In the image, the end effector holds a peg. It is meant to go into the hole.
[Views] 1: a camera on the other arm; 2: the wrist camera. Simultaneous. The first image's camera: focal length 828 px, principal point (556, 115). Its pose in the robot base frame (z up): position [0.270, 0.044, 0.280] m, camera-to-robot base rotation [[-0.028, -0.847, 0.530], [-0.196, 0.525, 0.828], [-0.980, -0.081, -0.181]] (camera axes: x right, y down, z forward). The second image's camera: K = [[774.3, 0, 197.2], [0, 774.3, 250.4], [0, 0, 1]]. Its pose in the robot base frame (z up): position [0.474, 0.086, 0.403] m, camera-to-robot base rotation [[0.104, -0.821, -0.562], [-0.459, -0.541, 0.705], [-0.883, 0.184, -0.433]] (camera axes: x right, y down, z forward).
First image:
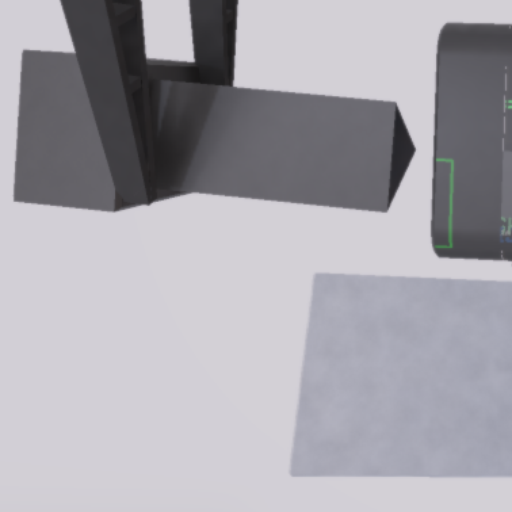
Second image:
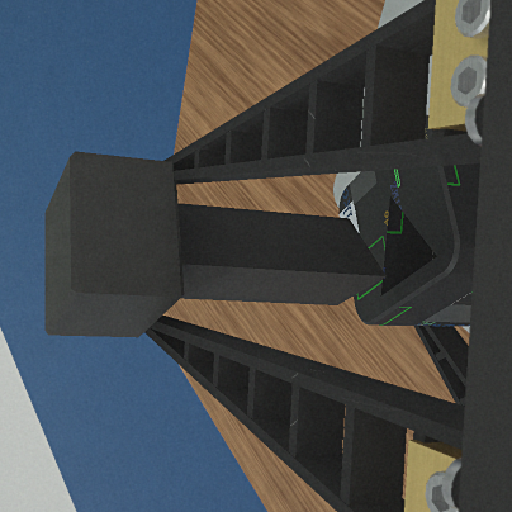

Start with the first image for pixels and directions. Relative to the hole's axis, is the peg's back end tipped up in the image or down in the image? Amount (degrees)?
3° up
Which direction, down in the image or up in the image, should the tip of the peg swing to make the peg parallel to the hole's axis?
Up
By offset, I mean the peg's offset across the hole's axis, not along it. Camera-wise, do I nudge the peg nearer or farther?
farther
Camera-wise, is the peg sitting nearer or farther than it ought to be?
nearer
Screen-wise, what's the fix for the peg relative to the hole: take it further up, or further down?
Take it further up on the screen.
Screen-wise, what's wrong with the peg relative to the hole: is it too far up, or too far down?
It's too far down on the screen.
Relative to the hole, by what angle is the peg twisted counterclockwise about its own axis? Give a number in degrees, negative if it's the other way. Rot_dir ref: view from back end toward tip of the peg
-2
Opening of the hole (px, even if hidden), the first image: (446, 124)
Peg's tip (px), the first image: (400, 154)
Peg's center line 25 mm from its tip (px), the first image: (291, 144)
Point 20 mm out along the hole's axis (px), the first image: (359, 121)
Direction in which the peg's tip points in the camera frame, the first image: [0.99, 0.09, -0.08]
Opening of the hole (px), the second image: (401, 249)
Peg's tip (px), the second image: (356, 266)
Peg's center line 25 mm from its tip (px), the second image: (270, 261)
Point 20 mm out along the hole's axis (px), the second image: (331, 246)
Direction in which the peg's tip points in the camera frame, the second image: [0.93, 0.06, 0.35]
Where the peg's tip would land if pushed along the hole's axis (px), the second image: (389, 267)
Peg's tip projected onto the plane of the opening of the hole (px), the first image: (443, 156)
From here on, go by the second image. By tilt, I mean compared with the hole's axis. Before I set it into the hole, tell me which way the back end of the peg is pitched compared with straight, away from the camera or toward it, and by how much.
Toward the camera by 3°
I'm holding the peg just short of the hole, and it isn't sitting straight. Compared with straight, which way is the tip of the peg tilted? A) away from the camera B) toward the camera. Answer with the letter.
A
